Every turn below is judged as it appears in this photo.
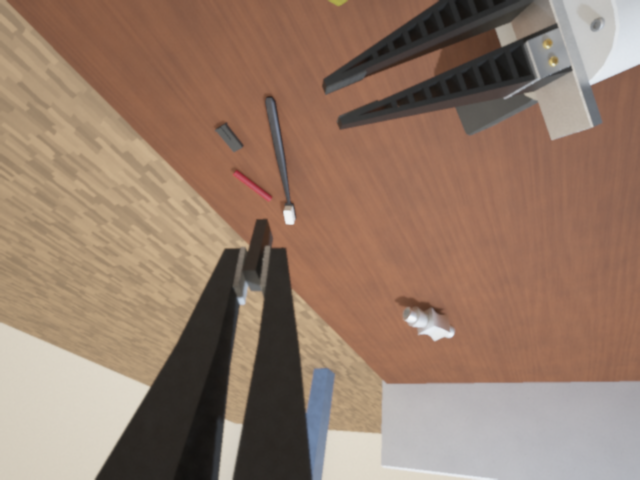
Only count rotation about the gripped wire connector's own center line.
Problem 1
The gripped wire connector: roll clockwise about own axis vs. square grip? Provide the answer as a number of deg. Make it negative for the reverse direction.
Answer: -5
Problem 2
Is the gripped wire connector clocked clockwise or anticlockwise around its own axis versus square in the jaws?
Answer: Anticlockwise
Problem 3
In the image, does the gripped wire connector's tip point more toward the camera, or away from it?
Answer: Away
